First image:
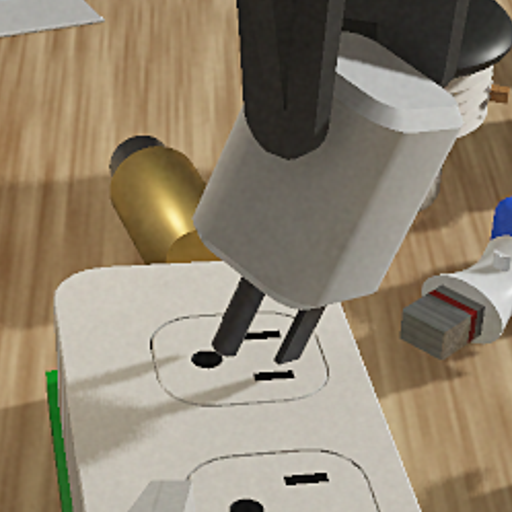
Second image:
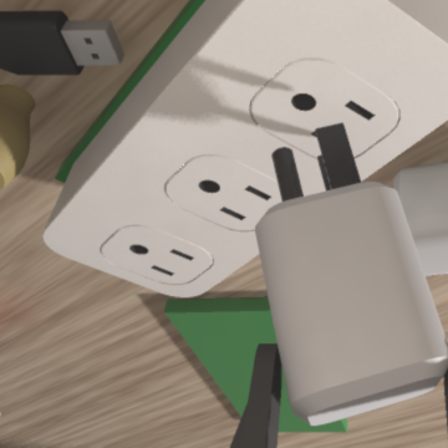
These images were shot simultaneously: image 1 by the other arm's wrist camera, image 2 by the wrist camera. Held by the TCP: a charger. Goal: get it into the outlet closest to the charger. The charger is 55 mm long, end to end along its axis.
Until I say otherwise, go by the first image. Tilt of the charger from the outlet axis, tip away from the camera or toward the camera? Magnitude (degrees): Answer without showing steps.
Toward, 6°
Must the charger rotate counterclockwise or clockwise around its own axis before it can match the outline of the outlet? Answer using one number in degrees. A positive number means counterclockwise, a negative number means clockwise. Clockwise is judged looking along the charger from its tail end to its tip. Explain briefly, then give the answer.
Across its tip, its midline runs from [214, 322] to [272, 368]
Matched to the outlet, that would run from [236, 323] to [250, 367]
So it's rolled about 40° counterclockwise
Final answer: -40
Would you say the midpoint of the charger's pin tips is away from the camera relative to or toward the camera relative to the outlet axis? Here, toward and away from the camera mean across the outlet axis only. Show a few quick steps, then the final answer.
The first image: tip at [243, 345], outlet at [239, 357]
The second image: tip at [307, 145], outlet at [324, 114]
Let g be the gap along the axis, d the offset away from the first image's camera, and s the offset to the right in the first image
s ≈ 0.6 mm
In the first image it looks 2.1 mm out along the axis: 0.82 g + 0.58 d = 2.1
In the second image it looks 7.3 mm out along the axis: 0.72 g - 0.5 d + 0.48 s = 7.3
Solving: g = 6.2 mm, d = -5.1 mm
Final answer: Toward
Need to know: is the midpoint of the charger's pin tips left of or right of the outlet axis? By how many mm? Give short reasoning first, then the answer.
Tip at [243, 345], outlet at [239, 357]
Gap along the axis ≈ 6.2 mm
Pushed straight in, it lands at [242, 373]
Its miss has a component of 3.2 px right
Scale that way ≈ 5.62 px/mm
Offset = 3.2 / 5.62 = 0.6 mm
Final answer: Right, 0.6 mm
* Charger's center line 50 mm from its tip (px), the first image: [363, 96]
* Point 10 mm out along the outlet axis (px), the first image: [240, 310]
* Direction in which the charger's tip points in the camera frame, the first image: [-0.44, 0.77, 0.45]
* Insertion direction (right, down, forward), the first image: [-0.10, 0.78, 0.62]
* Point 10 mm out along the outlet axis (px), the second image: [321, 147]
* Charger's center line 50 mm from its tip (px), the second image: [367, 374]
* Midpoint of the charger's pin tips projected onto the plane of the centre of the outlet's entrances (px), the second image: [309, 125]
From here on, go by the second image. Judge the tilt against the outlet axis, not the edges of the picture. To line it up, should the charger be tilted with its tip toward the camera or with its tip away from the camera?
Tilt it 11° with its tip away from the camera.
